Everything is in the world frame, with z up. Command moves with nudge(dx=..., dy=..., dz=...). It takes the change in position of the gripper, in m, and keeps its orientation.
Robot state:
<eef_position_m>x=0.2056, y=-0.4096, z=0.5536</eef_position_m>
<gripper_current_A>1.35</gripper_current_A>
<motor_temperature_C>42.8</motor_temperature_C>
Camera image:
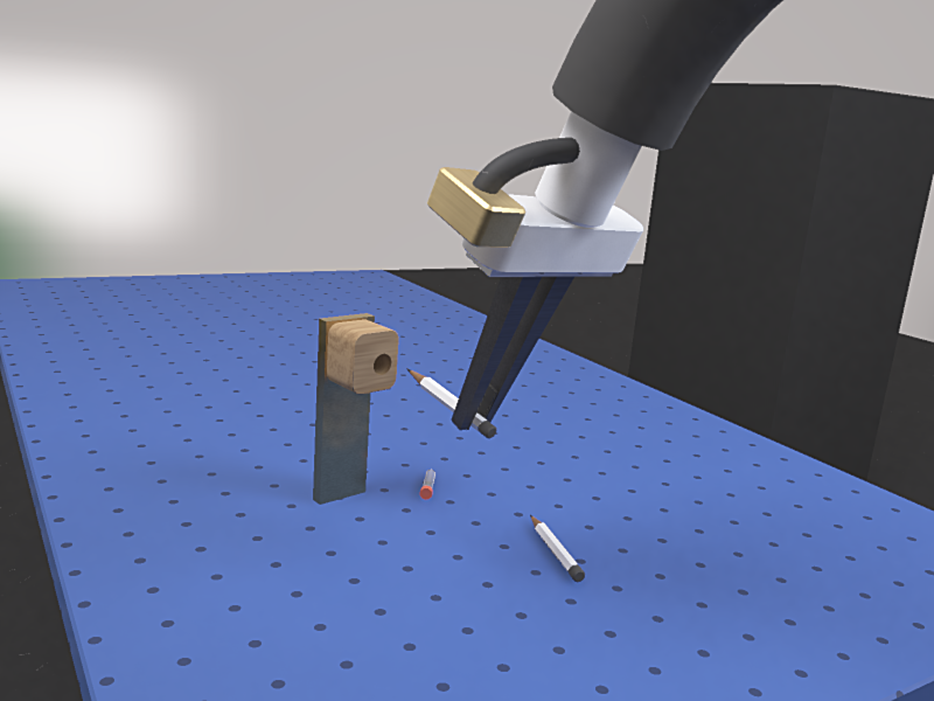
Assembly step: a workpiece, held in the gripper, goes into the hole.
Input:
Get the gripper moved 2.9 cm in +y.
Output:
nudge(dx=0.0000, dy=0.0290, dz=0.0000)
